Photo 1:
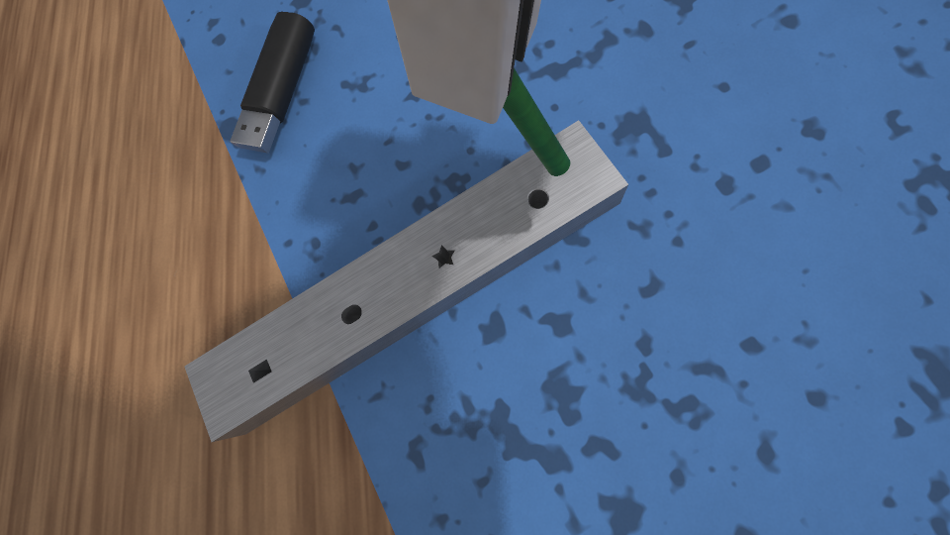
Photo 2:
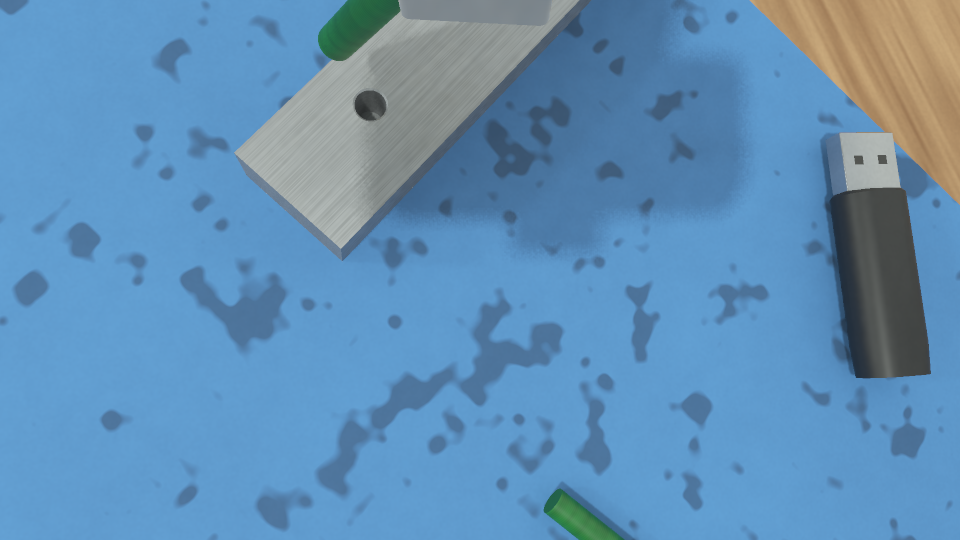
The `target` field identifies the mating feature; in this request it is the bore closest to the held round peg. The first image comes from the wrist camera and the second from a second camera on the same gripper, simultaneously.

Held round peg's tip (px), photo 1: [558, 165]
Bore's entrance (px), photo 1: [538, 198]
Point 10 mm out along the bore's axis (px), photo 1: [537, 182]
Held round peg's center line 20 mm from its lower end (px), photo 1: [519, 105]
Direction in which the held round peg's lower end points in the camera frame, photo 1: [0.50, 0.33, 0.80]
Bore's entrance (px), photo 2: [370, 104]
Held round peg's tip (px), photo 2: [336, 42]
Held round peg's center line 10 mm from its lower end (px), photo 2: [366, 12]
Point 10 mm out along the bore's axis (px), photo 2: [372, 80]
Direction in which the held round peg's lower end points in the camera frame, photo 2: [-0.54, 0.09, 0.84]
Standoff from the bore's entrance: 21.5 mm
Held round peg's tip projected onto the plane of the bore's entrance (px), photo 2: [339, 103]
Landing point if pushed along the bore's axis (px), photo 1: [556, 202]
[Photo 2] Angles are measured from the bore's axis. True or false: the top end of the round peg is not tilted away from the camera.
True
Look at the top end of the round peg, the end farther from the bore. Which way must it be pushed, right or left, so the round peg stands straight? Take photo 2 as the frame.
Left
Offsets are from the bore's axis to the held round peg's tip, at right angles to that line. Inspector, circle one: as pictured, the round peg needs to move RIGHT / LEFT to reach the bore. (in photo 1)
Left
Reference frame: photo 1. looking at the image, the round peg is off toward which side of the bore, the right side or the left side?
the right side
